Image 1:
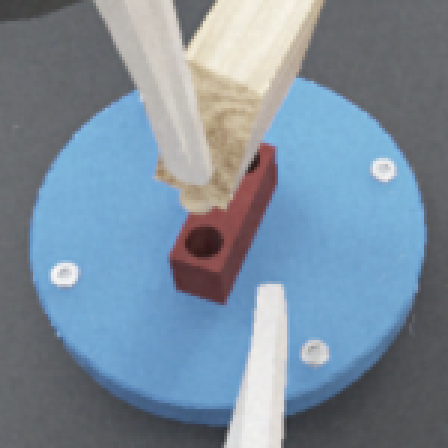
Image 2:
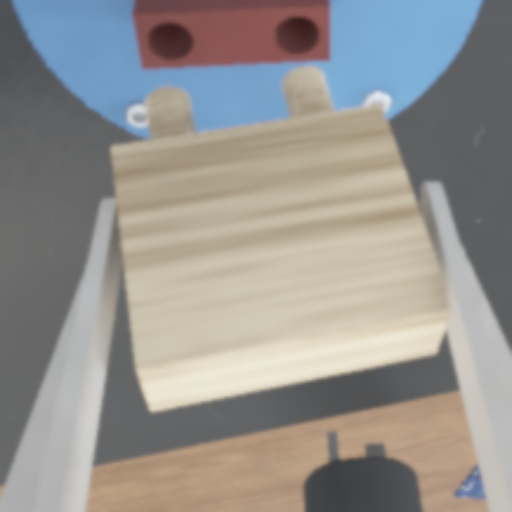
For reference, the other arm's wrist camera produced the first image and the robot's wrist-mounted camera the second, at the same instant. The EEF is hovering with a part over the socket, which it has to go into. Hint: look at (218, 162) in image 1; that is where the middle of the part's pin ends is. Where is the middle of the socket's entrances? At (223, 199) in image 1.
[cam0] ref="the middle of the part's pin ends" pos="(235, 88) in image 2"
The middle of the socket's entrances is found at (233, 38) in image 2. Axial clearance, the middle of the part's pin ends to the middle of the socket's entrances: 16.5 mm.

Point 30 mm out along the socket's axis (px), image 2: (233, 138)
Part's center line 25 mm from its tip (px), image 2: (261, 200)
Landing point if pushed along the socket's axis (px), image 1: (222, 198)
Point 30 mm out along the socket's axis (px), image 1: (214, 131)
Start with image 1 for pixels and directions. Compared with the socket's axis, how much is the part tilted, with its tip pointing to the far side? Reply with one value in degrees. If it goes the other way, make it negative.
-3
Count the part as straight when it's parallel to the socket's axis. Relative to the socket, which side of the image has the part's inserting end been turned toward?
Left
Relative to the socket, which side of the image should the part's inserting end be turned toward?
Right
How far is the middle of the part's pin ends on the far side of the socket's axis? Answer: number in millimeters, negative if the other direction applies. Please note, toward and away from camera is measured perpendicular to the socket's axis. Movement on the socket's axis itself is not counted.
0.5
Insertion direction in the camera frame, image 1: [-0.08, 0.49, 0.87]
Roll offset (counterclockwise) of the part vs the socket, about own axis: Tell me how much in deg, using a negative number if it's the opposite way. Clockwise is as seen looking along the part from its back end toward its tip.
-1
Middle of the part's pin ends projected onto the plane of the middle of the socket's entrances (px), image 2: (235, 37)
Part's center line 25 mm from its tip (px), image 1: (238, 93)
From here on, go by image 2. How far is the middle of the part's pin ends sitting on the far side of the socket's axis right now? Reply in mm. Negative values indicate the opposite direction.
-0.4
